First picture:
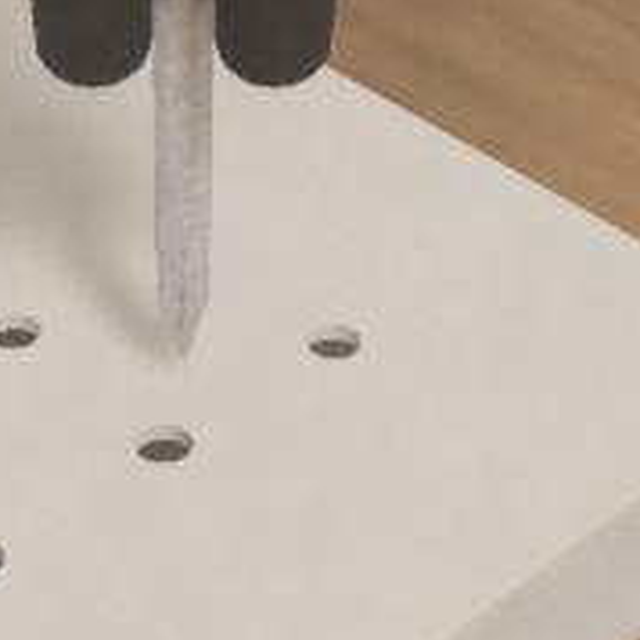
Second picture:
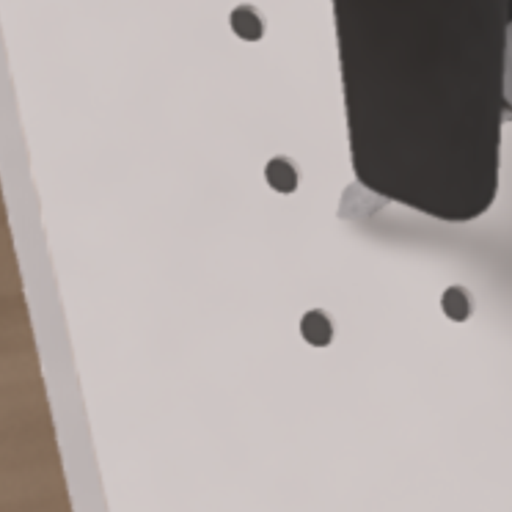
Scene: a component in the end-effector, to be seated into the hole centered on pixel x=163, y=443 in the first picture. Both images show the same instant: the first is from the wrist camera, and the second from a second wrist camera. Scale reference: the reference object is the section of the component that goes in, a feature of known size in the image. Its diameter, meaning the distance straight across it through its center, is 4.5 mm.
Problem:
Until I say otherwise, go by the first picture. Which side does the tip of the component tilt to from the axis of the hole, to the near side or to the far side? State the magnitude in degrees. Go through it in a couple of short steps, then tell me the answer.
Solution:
If it were straight, the component would be seen about 50° from end-on
It's seen about 50° from end-on
Its rear end leans 50 - 50 = 0°
Final answer: 0 degrees
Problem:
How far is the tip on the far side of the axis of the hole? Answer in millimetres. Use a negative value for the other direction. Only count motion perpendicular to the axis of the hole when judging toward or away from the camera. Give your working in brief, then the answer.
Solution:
The first picture: tip at [183, 356], hole at [163, 443]
The second picture: tip at [338, 215], hole at [283, 174]
Let g be the gap along the axis, d the offset away from the first picture's camera, and s the offset to the right in the first picture
s ≈ 1.7 mm
In the first picture it looks 7.4 mm out along the axis: 0.74 g + 0.67 d = 7.4
In the second picture it looks 8.3 mm across the axis (down is positive): 0.96 d + 0.29 s = 8.3
Solving: g = 2.6 mm, d = 8.1 mm
Final answer: +8.1
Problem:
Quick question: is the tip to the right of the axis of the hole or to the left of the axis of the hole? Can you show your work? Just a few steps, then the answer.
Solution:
Tip at [183, 356], hole at [163, 443]
Gap along the axis ≈ 2.5 mm
Pushed straight in, it lands at [183, 379]
Its miss has a component of 19.7 px right
Scale that way ≈ 11.91 px/mm
Offset = 19.7 / 11.91 = 1.7 mm
Final answer: right
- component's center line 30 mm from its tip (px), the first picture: [183, 52]
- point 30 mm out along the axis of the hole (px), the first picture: [161, 141]
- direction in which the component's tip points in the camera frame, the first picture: [0.00, 0.76, 0.65]
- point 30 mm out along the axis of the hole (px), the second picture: [372, 95]
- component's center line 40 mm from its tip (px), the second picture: [478, 113]
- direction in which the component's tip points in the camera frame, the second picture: [-0.42, 0.14, 0.90]
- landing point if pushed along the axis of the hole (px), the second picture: [331, 220]
